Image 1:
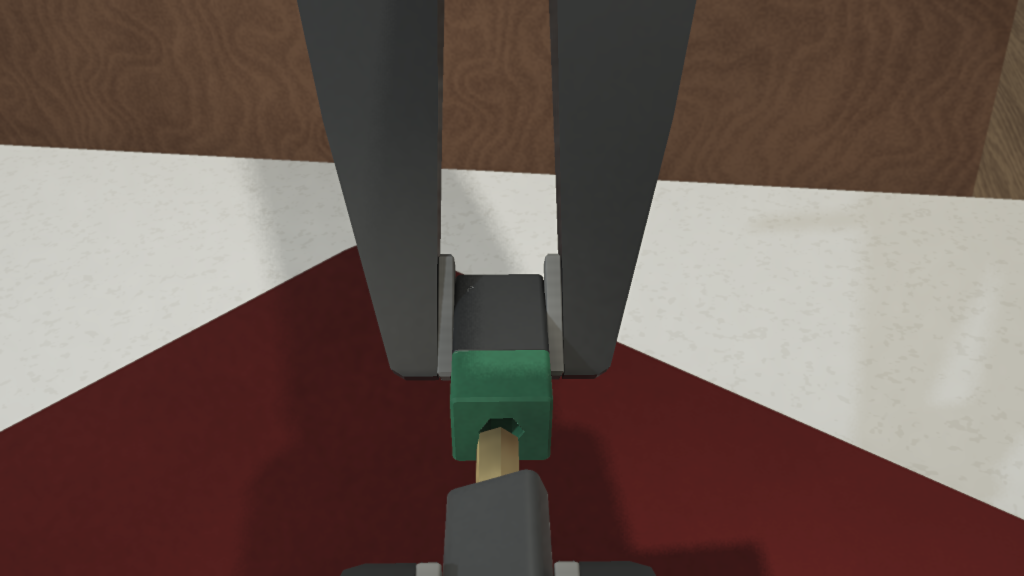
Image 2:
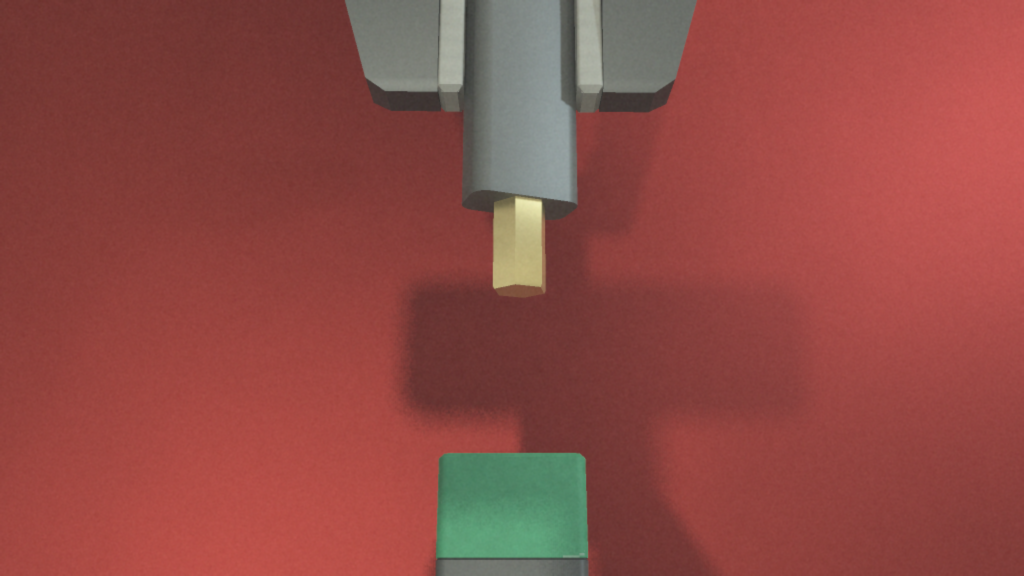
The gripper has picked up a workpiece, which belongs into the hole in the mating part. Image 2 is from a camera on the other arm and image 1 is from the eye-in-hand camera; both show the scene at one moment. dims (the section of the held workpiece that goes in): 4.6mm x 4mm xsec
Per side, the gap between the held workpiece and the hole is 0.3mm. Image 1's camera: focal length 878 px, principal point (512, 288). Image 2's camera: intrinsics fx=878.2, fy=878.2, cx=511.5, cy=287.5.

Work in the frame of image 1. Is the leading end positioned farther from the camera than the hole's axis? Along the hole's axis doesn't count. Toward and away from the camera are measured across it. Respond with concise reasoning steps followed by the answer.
Image 1: leading end at (497, 442), hole at (501, 431)
Image 2: leading end at (519, 291), hole at (511, 464)
Let g be the gap along the axis, d the offset away from image 1's camera, and s the offset to the right in image 1
s ≈ -0.5 mm
In image 1 it looks 1.1 mm out along the axis: 0.75 g + 0.66 d = 1.1
In image 2 it looks 13.9 mm out along the axis: 0.99 g - 0.17 d = 13.9
Solving: g = 12.0 mm, d = -12.0 mm
So: no
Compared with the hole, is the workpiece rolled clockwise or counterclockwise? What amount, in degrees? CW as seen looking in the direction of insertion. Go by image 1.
counterclockwise, 21°
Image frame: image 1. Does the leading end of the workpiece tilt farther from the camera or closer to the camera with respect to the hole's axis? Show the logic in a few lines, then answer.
Leading end at (497, 442)
10 mm back along its center line: (497, 516)
If it were straight, that would be at (498, 523)
The difference has a component of 6.5 px closer to the camera
At about 6.37 px/mm, that's 6.5 / 6.37 = 1.0 mm
Its tail end leans asin(1.0 / 10) = 6° that way, so its leading end points farther from the camera
So: farther
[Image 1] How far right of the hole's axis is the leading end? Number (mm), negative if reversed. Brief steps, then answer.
Leading end at (497, 442), hole at (501, 431)
Gap along the axis ≈ 12.0 mm
Pushed straight in, it lands at (496, 361)
Its miss has a component of 4.3 px left
Scale that way ≈ 8.43 px/mm
Offset = 4.3 / 8.43 = 0.5 mm
So: -0.5
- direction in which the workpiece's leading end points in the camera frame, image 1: [-0.02, -0.55, 0.83]
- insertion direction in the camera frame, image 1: [-0.02, -0.64, 0.77]
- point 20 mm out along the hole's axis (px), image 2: (511, 258)
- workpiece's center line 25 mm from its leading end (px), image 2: (520, 20)
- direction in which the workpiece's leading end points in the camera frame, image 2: [-0.01, 0.97, -0.26]
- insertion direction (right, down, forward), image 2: [0.00, 0.93, -0.36]
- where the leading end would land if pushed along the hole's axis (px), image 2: (519, 437)
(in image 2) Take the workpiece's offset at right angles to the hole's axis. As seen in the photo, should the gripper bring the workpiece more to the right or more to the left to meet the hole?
It should bring it more to the left.
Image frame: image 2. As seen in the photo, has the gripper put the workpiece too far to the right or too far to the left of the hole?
It has put it too far to the right.
